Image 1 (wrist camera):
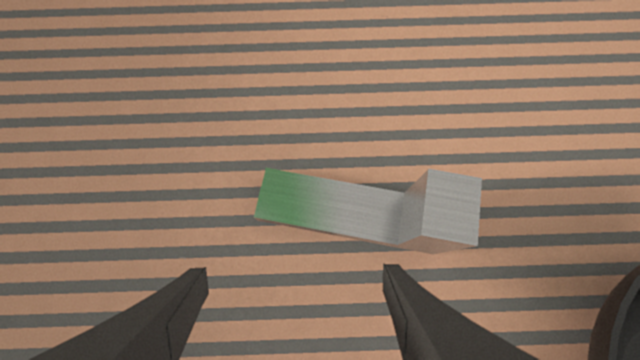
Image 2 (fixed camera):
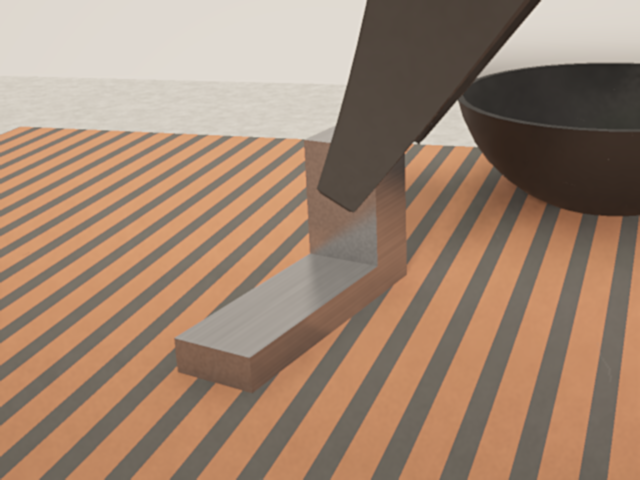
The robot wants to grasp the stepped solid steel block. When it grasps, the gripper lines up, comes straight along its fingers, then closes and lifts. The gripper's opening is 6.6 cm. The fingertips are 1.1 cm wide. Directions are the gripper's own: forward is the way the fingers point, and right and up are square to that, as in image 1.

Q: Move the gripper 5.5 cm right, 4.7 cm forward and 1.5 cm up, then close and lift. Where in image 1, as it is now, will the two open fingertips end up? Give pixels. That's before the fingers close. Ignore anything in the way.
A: [343, 201] and [475, 198]

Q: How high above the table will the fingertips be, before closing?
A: 3.5 cm

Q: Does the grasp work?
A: Yes

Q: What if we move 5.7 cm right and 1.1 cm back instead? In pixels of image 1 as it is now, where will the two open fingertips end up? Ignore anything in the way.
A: [360, 293] and [550, 289]

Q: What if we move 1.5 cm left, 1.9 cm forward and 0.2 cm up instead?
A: [186, 253] and [338, 250]

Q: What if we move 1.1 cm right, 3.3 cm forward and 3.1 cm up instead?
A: [249, 180] and [395, 177]

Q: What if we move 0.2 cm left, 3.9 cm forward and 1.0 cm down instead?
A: [230, 257] and [362, 255]
